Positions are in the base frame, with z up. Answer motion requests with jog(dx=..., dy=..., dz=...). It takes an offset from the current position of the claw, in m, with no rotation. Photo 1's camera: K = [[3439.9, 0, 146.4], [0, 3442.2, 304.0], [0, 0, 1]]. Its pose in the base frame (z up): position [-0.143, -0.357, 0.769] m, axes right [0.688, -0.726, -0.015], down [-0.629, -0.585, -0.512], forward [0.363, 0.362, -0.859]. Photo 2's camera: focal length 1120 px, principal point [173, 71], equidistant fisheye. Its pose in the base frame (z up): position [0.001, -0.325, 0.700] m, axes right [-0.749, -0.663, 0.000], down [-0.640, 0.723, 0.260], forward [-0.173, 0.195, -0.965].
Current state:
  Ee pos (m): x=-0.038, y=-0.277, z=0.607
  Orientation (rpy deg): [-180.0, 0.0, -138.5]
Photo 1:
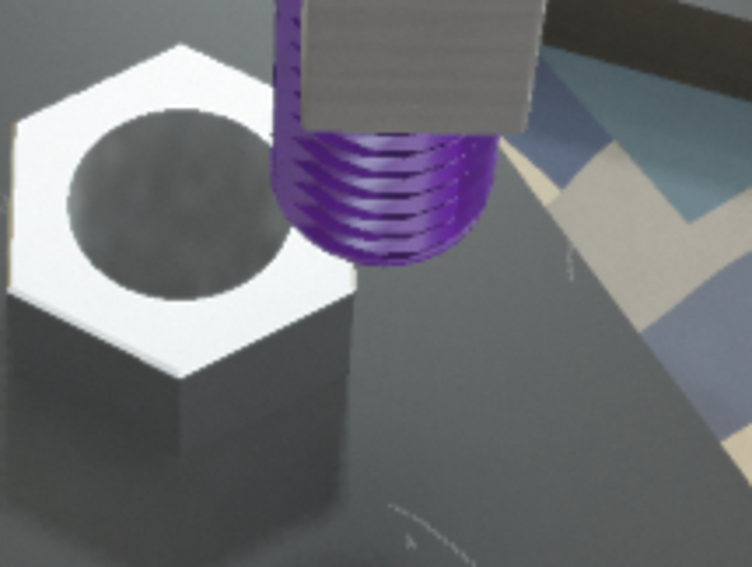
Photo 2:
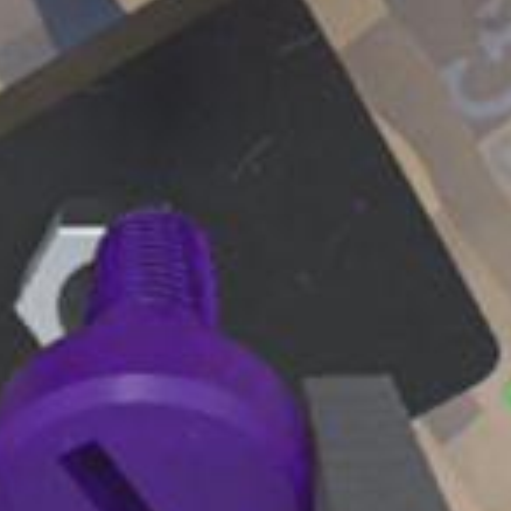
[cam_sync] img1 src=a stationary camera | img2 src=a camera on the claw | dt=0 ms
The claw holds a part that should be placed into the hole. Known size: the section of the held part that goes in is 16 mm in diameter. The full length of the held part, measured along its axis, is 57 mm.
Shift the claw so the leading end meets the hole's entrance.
jog(dx=-0.005, dy=0.015, dz=-0.014)

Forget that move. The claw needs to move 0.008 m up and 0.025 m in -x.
jog(dx=-0.025, dy=0.000, dz=0.008)

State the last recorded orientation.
[-180.0, 0.0, -138.5]
